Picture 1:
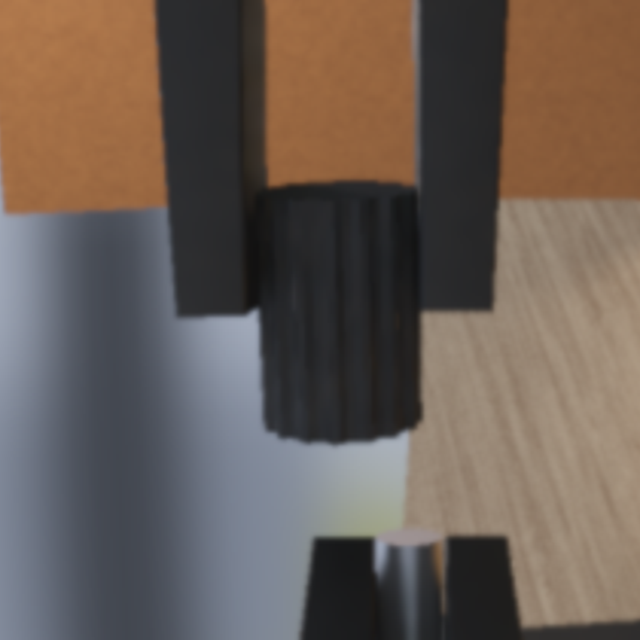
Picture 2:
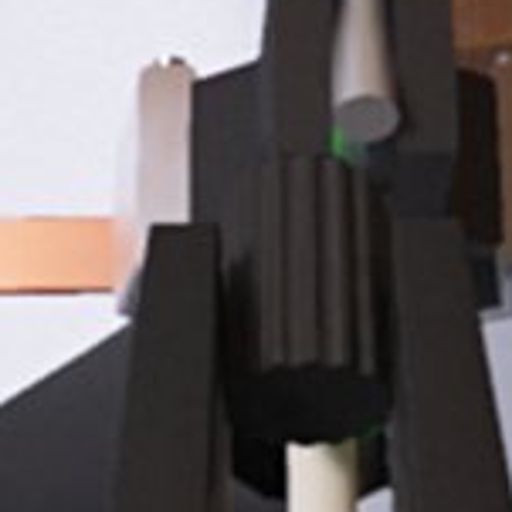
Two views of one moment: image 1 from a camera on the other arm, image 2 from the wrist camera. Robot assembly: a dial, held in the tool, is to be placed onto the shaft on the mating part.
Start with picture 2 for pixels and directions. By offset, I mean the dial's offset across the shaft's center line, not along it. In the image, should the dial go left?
No
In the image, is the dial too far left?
Yes
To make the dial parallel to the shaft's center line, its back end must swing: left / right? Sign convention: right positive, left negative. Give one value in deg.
0
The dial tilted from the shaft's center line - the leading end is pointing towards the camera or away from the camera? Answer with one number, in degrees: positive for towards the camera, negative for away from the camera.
7
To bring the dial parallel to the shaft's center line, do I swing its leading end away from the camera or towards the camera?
Away
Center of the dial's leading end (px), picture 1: (342, 421)
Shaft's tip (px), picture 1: (408, 536)
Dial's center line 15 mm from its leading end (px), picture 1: (338, 264)
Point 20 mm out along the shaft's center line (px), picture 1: (405, 329)
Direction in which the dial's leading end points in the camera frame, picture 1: [0.00, 0.93, 0.37]
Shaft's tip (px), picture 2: (365, 118)
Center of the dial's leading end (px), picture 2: (305, 203)
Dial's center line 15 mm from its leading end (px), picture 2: (307, 338)
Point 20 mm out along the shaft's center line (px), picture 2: (374, 269)
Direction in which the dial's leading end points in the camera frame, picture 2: [-0.04, -0.82, 0.58]
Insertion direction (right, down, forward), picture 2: [-0.05, -0.74, 0.67]
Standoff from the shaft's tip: 11 mm
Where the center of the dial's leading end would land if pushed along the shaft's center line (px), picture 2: (304, 121)
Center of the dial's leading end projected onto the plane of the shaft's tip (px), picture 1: (345, 538)
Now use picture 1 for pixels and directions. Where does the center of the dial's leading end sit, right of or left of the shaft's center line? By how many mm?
6 mm left
